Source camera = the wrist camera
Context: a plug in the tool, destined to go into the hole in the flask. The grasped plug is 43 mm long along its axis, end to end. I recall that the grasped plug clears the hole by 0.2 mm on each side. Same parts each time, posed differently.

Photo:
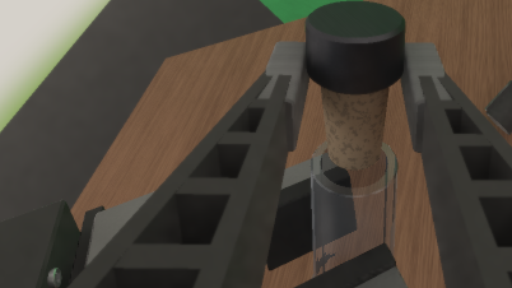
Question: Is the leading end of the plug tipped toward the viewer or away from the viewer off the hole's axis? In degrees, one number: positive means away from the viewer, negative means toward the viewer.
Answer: 0
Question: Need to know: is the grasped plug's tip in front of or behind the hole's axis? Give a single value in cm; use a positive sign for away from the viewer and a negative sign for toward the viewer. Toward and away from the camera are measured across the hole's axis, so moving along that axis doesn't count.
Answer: 0.4

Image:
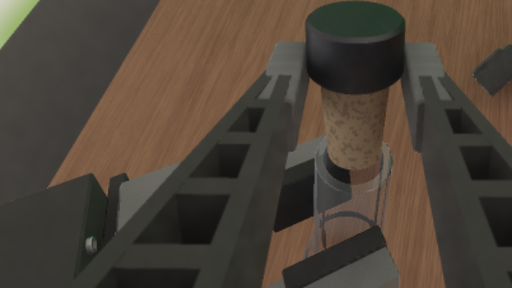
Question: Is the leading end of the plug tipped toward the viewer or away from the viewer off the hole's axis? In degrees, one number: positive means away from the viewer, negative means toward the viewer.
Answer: -10
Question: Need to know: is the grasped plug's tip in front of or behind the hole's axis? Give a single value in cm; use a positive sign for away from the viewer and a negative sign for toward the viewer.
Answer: -0.6

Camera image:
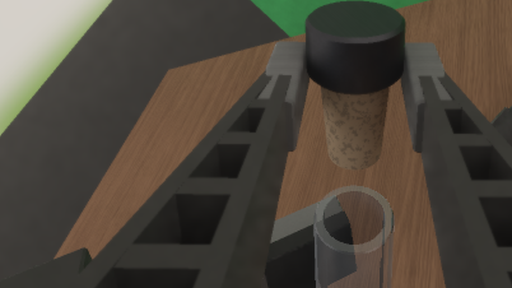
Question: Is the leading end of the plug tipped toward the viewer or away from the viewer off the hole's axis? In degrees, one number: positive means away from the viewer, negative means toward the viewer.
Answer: 0
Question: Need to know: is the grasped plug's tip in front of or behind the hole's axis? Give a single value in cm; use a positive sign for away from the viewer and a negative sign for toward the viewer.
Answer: 0.0

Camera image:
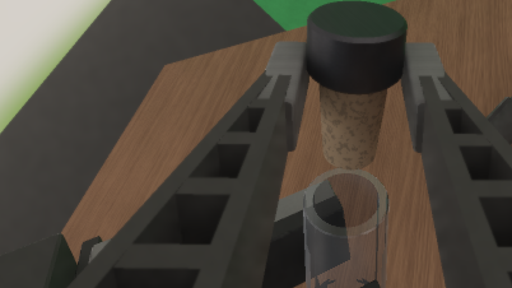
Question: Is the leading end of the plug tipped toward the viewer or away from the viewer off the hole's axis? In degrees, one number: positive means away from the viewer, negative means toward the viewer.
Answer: 0
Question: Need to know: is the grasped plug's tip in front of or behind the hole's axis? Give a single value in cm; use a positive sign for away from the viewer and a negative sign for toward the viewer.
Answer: 0.5
